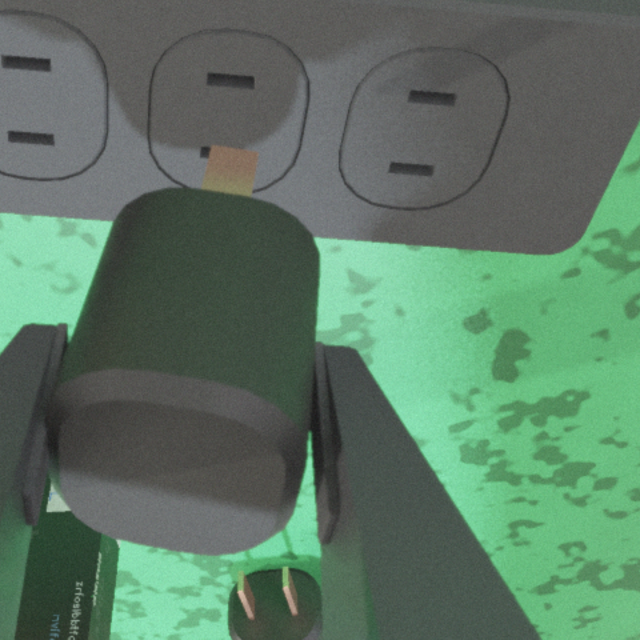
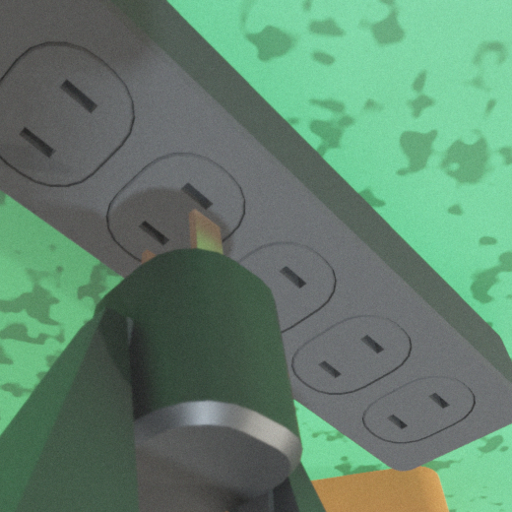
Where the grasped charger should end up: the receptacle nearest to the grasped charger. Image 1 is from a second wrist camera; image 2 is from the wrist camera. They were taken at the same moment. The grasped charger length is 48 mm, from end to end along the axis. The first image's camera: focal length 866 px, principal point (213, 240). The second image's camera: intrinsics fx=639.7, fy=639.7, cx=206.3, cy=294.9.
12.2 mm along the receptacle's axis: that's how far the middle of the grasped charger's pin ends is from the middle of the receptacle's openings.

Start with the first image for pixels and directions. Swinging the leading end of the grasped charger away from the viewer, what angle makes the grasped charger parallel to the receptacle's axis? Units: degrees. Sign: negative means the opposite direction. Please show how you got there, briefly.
If it were straight, the grasped charger would be seen about 38° from end-on
It's seen about 38° from end-on
Its back end leans 38 - 38 = 0°
Final answer: 0
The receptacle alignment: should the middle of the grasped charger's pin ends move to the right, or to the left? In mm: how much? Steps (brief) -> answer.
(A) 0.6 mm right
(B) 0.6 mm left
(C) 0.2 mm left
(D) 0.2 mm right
Leading end at (230, 188), receptacle at (226, 118)
Gap along the axis ≈ 12.2 mm
Pushed straight in, it lands at (231, 138)
Its miss has a component of 4.4 px to the right
Scale that way ≈ 6.77 px/mm
Offset = 4.4 / 6.77 = 0.6 mm
Final answer: B
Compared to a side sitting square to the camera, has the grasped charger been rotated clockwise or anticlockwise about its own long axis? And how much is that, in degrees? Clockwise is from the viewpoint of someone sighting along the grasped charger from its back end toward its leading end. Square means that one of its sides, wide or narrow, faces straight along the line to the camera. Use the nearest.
4° anticlockwise
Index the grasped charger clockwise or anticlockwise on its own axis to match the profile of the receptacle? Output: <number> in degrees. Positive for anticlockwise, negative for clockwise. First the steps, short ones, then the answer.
Across its leading end, its midline runs from (208, 185) to (253, 192)
Matched to the receptacle, that would run from (208, 185) to (253, 192)
So it's rolled about 0°
Final answer: 0
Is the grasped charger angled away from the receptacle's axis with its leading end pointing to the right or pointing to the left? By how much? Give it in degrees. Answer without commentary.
7° right
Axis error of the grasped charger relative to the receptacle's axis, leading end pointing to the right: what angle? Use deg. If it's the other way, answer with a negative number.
7
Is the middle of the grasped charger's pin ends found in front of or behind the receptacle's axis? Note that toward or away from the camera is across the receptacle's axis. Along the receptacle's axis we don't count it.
behind
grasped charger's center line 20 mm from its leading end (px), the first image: (209, 288)
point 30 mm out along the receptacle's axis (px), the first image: (224, 257)
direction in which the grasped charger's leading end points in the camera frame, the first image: [0.14, -0.65, 0.75]
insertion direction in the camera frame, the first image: [0.02, -0.66, 0.75]
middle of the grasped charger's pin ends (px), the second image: (180, 239)
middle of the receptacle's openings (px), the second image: (175, 215)
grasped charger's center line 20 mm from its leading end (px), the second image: (184, 320)
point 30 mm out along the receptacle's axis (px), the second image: (164, 317)
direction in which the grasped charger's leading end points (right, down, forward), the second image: [-0.06, -0.72, 0.69]
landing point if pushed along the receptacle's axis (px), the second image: (183, 202)
